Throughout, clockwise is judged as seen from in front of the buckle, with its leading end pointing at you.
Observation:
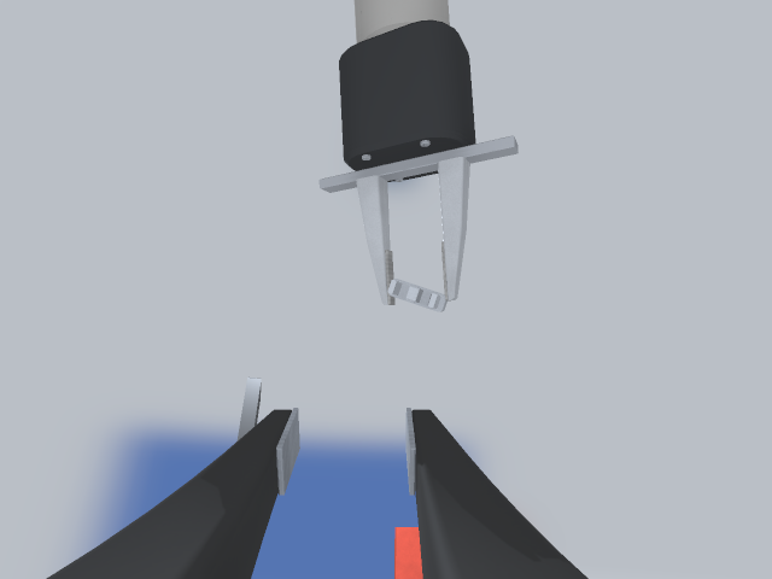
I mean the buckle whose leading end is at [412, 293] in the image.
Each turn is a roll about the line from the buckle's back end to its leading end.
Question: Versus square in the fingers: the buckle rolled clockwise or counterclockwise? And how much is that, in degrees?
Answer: 23° clockwise

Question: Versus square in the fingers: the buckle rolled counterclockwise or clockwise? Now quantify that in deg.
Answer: 23° clockwise
